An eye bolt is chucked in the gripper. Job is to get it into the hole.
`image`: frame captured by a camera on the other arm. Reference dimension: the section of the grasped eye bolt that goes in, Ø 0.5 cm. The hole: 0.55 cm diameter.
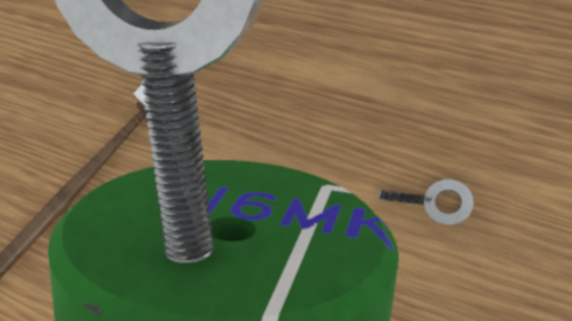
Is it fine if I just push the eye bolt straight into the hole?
Not yet. Swing the eye bolt's rear end 6° right, pivoting on its leading end. Shift the eye bolt 4 mm right and 6 mm to the far side. Then slide it straight in.
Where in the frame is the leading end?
(189, 251)
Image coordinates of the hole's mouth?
(231, 228)
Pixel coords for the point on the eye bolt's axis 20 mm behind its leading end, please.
(165, 59)
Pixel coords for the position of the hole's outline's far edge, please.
(230, 216)
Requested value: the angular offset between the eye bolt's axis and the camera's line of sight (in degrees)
60°
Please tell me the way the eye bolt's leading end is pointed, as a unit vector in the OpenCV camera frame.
[0.09, 0.90, 0.42]
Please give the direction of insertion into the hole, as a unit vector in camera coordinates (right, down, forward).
[-0.02, 0.90, 0.43]
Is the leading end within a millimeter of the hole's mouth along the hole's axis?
Yes
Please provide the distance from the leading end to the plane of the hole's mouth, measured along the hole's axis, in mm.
0 mm
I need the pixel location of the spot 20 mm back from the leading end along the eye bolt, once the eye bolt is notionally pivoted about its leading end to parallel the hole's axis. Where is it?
(189, 59)
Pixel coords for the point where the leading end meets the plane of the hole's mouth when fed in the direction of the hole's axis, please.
(189, 255)
